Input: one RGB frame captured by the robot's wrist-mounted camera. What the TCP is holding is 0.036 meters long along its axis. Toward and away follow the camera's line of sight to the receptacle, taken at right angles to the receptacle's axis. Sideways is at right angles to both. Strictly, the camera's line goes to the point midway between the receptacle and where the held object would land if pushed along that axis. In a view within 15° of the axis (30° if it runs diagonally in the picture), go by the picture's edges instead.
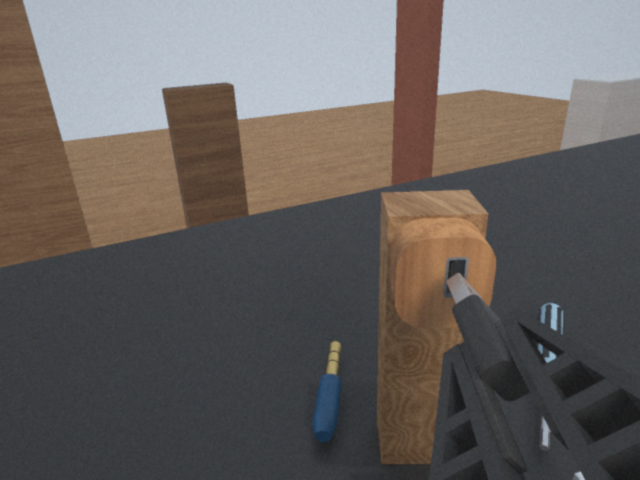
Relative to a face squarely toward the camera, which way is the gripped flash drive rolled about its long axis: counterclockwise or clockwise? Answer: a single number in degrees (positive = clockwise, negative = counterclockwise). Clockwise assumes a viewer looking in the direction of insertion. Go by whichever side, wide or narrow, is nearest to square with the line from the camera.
-14
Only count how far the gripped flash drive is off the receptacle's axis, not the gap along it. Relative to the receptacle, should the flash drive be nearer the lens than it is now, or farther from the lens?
Nearer
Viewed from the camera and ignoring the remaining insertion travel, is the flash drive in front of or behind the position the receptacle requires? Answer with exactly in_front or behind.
behind
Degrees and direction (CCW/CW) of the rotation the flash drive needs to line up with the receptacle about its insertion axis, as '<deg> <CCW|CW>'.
40 CW
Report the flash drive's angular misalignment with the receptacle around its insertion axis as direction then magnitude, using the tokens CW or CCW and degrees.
CCW 40
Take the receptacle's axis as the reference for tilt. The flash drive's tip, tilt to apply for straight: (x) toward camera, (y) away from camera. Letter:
y
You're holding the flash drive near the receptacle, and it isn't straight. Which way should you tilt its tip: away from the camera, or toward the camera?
away
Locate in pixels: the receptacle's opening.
(455, 277)
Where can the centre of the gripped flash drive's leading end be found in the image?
(463, 288)
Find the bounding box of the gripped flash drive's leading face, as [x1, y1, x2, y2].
[445, 271, 481, 304]
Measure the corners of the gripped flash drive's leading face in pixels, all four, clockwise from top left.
(445, 280), (458, 271), (481, 296), (468, 304)
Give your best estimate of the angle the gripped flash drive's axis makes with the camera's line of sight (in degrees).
39°
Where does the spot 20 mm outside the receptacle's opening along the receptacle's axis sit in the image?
(474, 315)
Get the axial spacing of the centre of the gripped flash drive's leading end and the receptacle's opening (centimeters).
0.56 cm
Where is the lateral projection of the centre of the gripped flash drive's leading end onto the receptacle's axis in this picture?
(460, 287)
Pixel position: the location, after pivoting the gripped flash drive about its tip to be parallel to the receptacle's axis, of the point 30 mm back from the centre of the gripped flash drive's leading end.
(497, 355)
